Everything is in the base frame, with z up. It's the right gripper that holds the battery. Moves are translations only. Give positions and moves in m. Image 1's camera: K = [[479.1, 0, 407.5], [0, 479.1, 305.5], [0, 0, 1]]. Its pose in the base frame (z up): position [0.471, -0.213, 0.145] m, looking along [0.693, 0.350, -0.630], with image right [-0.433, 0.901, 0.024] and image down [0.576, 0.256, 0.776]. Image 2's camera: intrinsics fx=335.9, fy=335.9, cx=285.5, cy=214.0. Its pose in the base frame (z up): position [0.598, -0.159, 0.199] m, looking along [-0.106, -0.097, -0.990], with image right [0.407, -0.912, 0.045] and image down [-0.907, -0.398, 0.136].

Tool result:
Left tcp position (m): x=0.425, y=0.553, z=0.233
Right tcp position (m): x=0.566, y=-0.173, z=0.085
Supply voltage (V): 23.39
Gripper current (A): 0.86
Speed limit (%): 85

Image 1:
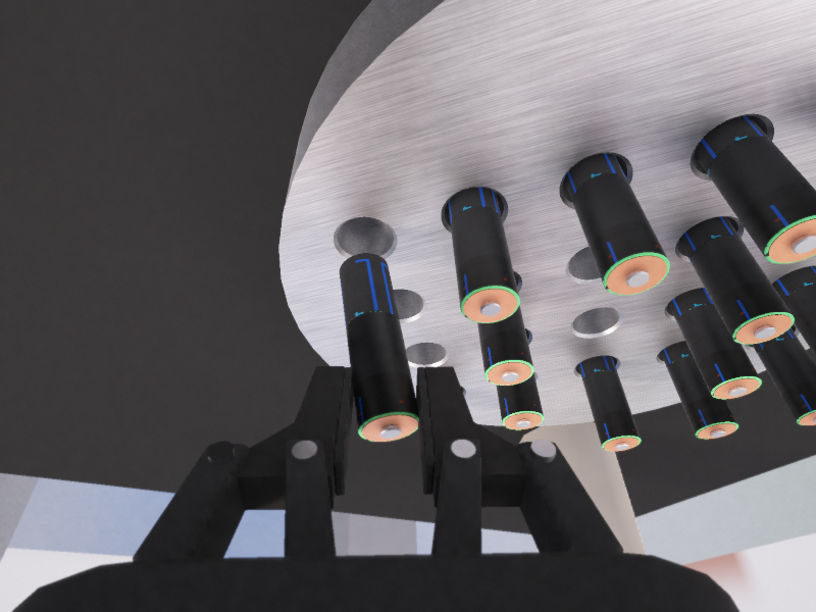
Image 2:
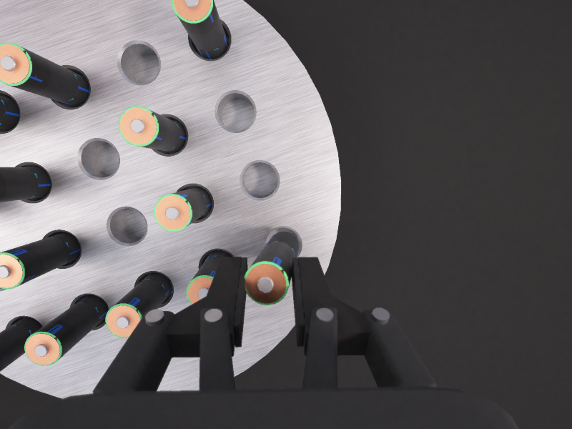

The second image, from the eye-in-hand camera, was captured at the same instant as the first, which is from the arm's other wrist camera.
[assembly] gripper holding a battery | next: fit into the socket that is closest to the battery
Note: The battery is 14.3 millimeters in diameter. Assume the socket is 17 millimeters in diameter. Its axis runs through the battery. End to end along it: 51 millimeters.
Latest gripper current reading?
0.86 A

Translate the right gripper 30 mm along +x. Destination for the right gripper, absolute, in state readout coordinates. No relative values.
x=0.596, y=-0.173, z=0.085

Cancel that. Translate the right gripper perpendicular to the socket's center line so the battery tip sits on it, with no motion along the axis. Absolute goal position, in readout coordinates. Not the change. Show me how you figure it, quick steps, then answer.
Now at x=0.566, y=-0.173, z=0.085
Move by x=-0.002, y=-0.001, z=0.000
x: 0.566 - 0.002 = 0.564
y: -0.173 - 0.001 = -0.174
z: 0.085 + 0.000 = 0.085
Answer: x=0.564, y=-0.174, z=0.085
